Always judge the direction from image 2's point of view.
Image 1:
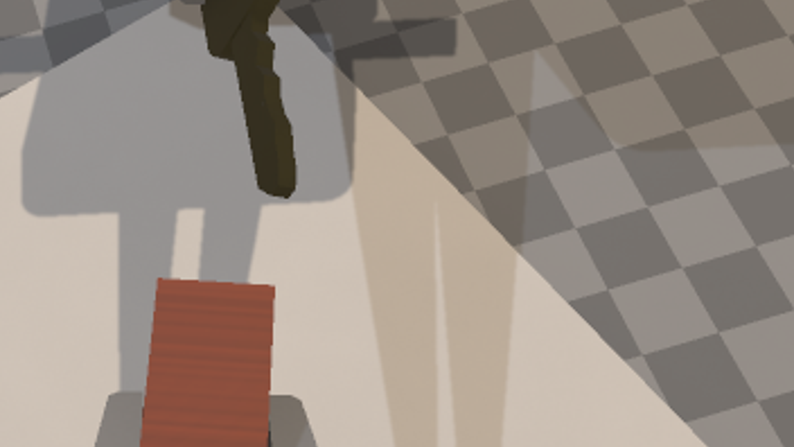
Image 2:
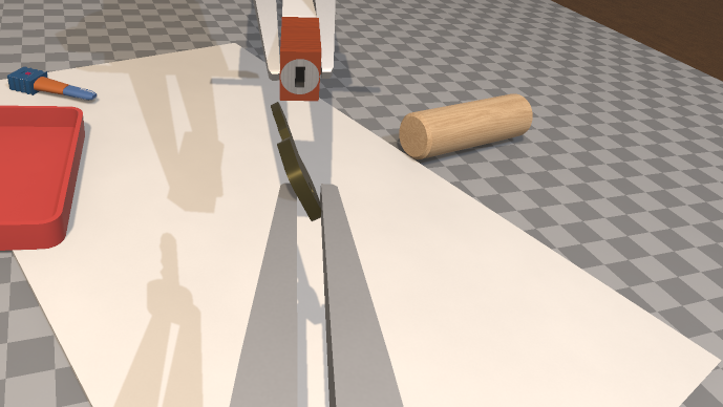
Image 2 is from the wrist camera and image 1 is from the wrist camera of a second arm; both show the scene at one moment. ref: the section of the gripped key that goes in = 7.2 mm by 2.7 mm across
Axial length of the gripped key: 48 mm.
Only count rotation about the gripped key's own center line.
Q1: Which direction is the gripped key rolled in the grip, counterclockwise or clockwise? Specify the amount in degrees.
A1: counterclockwise, 24°

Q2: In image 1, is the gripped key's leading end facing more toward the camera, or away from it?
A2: toward

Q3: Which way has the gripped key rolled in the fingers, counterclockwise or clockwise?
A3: counterclockwise
